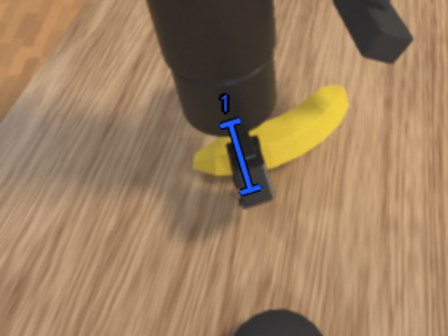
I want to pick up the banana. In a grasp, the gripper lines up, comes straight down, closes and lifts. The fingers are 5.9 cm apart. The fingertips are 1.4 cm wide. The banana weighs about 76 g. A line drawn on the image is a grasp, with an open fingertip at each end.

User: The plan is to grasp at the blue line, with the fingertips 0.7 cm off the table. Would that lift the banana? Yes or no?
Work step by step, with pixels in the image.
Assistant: Open fingertips: (230, 123) and (250, 189)
Way in: clear.
The fingers overlap it by 2.3 cm from their tips.
Width at the pads: 3.5 cm
Once gripped, the pads press on it about 5° from head-on.
Weight: about 76 g
Center of mass: (283, 133), 3.3 cm horizontally from the middle of where it's gripped
The pads can hold that.
Answer: Yes
